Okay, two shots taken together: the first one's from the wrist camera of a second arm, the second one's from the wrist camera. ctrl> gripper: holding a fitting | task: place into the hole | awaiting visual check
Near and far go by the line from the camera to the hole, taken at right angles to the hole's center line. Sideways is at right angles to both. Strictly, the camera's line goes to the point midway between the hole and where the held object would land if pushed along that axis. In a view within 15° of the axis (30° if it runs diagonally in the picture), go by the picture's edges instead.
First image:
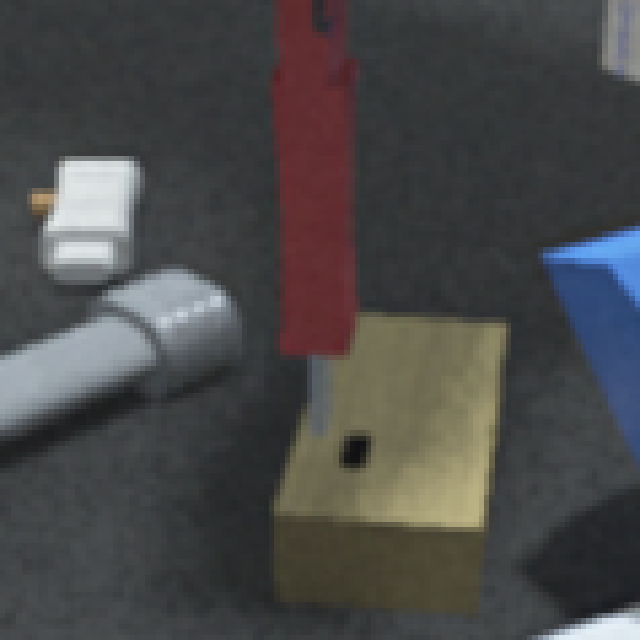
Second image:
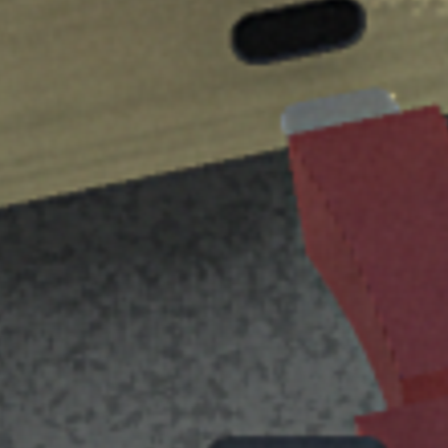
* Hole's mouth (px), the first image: [355, 450]
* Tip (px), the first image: [321, 422]
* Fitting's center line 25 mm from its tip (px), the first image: [318, 256]
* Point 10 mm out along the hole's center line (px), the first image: [355, 389]
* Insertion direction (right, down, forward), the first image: [-0.05, 0.82, 0.57]
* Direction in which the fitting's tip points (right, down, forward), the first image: [-0.05, 0.82, 0.57]
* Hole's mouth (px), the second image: [298, 30]
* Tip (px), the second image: [336, 109]
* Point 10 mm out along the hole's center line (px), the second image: [323, 78]
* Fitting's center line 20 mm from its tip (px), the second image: [393, 219]
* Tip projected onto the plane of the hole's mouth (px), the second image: [323, 85]
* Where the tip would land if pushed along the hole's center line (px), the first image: [322, 452]

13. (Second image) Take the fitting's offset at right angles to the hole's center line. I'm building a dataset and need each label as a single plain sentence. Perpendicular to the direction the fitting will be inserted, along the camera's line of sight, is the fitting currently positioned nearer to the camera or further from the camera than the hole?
It is positioned further from the camera.

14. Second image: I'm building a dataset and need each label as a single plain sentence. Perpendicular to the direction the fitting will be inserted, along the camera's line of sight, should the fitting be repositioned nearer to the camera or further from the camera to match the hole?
It should be repositioned nearer to the camera.
